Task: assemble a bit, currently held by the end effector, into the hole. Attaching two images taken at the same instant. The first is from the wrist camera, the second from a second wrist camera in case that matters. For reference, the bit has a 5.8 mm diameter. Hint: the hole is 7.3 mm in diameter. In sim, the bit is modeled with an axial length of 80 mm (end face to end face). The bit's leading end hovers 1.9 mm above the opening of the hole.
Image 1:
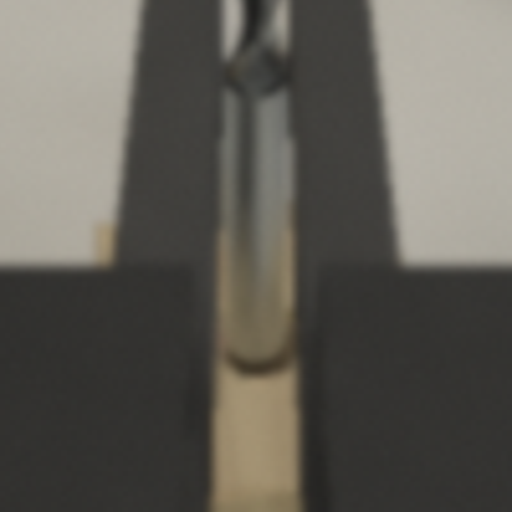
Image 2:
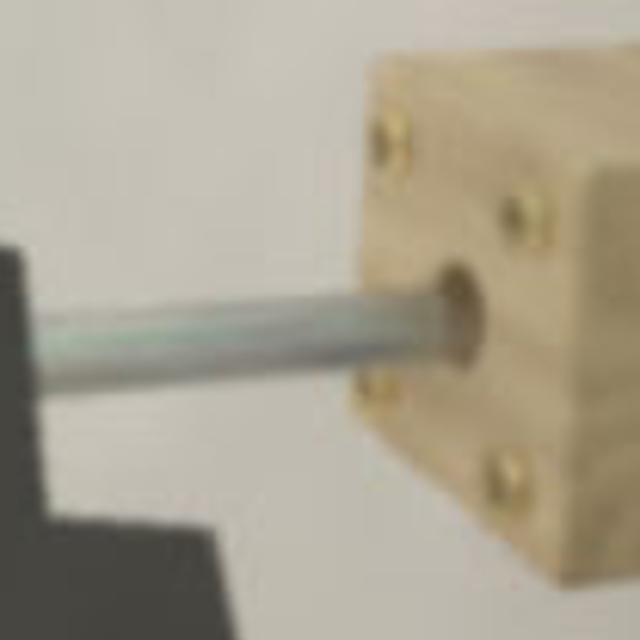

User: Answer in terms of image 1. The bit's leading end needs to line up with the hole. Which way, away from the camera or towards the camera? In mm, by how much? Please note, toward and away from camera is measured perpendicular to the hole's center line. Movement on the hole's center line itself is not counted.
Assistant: 1 mm away
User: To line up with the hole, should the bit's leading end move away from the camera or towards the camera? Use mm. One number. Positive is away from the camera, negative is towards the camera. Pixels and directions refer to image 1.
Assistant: 1
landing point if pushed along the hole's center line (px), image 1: (255, 348)
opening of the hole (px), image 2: (455, 311)
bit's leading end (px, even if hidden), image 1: (255, 336)
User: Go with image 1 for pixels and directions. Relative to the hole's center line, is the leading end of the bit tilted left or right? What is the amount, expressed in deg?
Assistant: 1° right
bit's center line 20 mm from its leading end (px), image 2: (195, 344)
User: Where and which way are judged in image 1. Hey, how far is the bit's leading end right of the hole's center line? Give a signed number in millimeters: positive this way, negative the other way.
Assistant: 0
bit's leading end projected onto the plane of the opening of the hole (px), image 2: (461, 323)
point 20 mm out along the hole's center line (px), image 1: (262, 205)
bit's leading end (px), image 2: (440, 325)
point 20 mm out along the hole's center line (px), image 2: (217, 332)
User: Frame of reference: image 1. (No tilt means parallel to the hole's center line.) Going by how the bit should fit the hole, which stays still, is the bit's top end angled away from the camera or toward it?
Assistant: The top end is angled 2 degrees away from the camera.
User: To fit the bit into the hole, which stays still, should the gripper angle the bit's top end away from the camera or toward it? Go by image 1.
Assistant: Angle the top end 2 degrees toward the camera.
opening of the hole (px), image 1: (259, 338)
